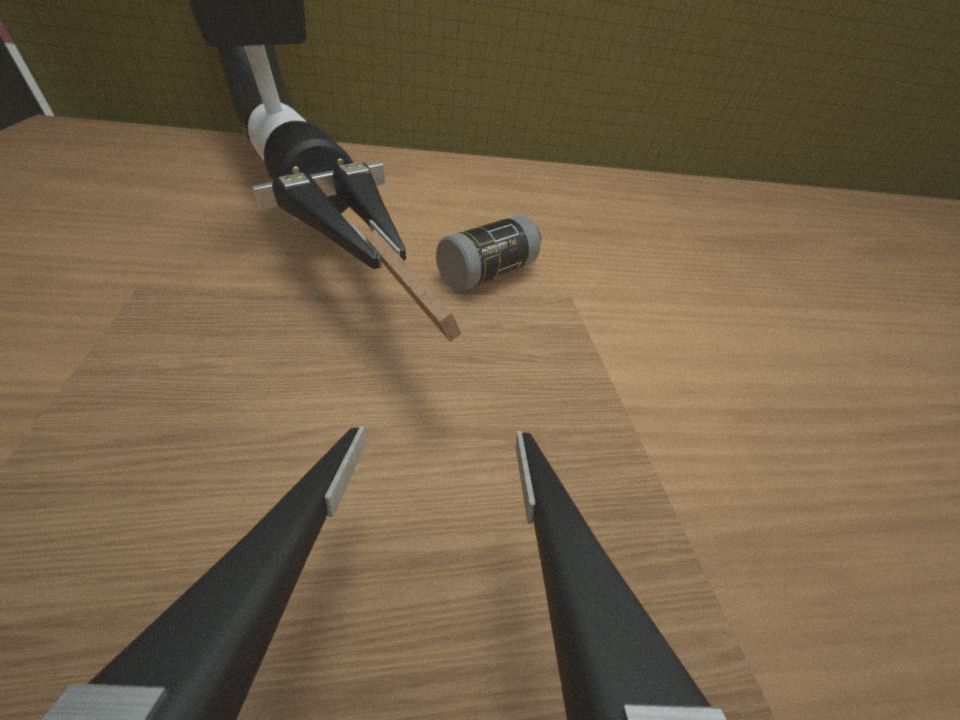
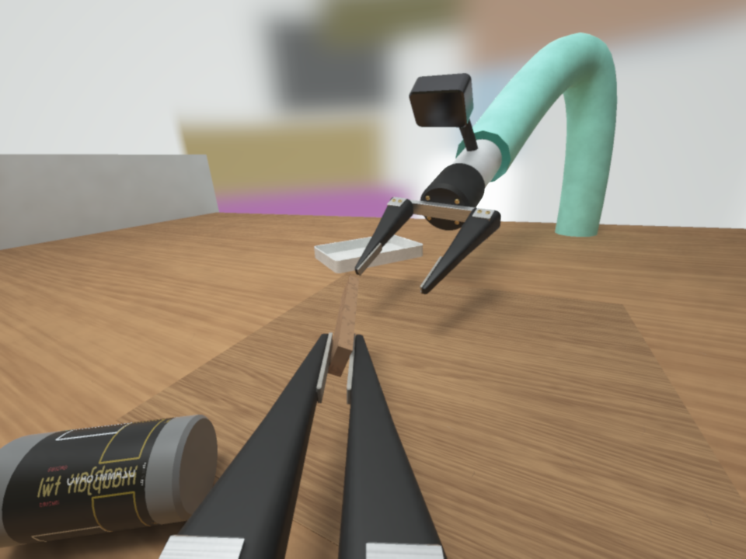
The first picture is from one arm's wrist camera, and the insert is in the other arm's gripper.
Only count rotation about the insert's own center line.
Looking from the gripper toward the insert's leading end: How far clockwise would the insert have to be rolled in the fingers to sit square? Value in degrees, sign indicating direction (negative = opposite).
-19.7
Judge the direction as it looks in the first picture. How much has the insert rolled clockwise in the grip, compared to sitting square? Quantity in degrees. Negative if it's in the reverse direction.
-19.7
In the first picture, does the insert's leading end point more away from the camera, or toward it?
toward
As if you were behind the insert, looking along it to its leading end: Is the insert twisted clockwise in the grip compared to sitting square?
yes
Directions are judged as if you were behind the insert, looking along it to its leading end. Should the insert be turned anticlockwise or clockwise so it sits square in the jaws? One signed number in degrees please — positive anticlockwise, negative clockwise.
19.7
